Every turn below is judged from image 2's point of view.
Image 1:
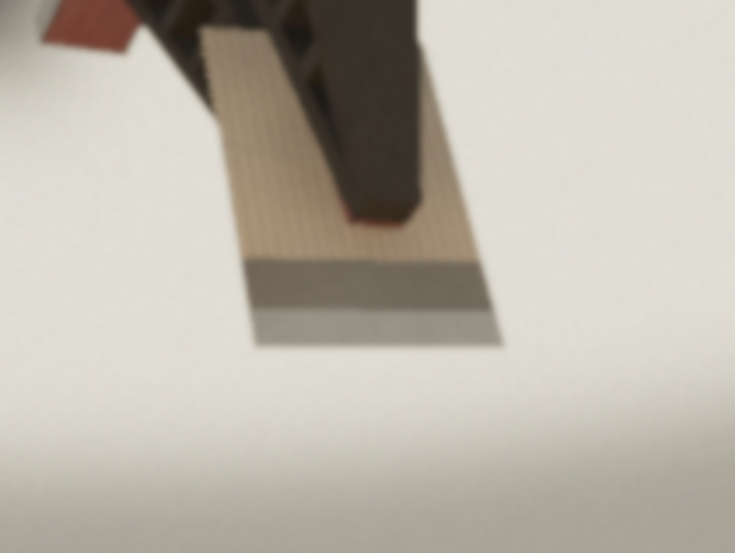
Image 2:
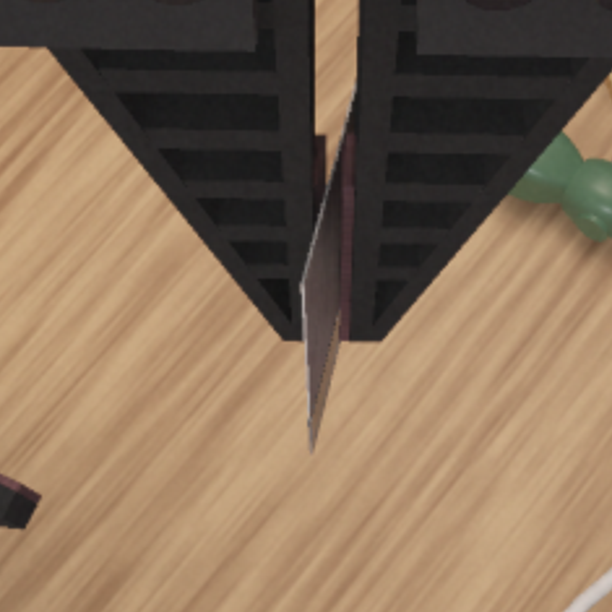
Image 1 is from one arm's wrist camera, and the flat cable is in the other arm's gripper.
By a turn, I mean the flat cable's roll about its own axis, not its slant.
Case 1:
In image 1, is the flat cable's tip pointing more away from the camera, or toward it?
toward
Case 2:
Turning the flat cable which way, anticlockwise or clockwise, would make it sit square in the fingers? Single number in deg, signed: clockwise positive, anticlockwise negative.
-12
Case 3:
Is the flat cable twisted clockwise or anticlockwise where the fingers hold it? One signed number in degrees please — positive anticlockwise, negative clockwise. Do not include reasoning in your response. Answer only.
-12
